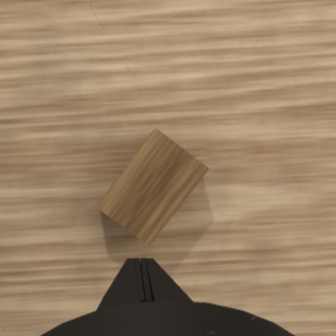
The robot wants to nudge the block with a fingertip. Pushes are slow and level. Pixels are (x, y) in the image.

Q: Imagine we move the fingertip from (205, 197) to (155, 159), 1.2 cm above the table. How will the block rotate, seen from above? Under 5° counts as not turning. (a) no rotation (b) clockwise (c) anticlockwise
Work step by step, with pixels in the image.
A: In the image, it goes mostly left.
The center of mass is at (150, 186).
The push's line passes above the center of mass.
Pushing left, above the center of mass, turns it counterclockwise.
Answer: c
